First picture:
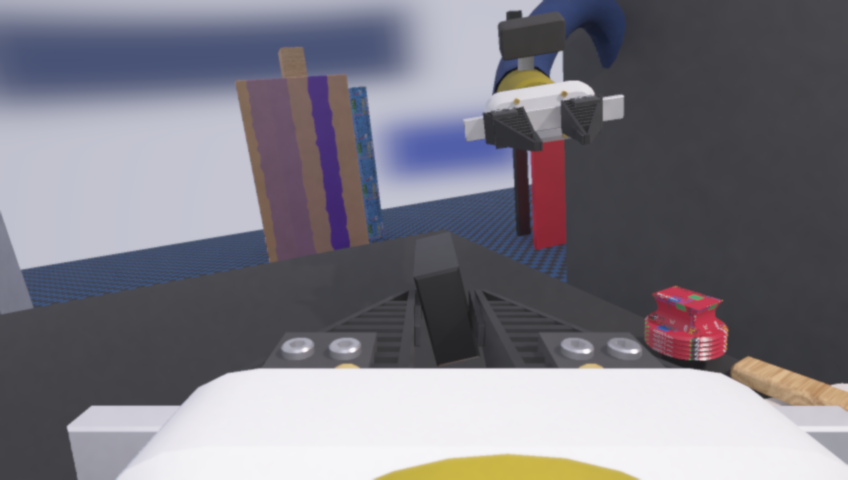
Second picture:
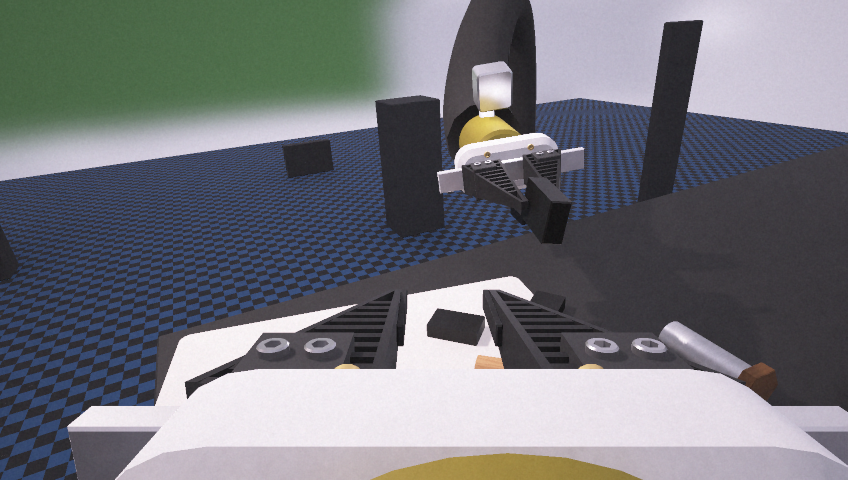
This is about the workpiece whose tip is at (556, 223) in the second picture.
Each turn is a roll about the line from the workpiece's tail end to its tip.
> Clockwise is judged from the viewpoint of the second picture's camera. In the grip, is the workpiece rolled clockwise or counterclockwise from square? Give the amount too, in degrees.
14 degrees clockwise
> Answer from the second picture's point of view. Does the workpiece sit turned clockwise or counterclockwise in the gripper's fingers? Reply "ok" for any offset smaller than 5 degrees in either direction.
clockwise
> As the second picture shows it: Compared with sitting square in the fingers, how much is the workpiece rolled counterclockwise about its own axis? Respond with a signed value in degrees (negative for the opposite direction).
-14
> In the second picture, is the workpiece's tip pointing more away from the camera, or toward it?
toward
